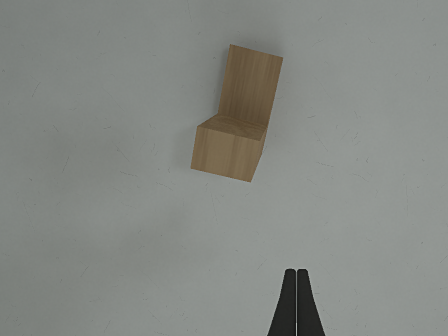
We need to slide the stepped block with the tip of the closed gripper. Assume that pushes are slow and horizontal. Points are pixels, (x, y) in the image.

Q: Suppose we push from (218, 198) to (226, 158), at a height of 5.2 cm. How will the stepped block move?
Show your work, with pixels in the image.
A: In the image, it goes mostly up.
The center of mass is at (239, 124). Projected to the push's height, it's at (232, 132).
The push's line passes through the center of mass.
Pushing up, through the center of mass, slides it with almost no turn.
Answer: It slides along with almost no turn.
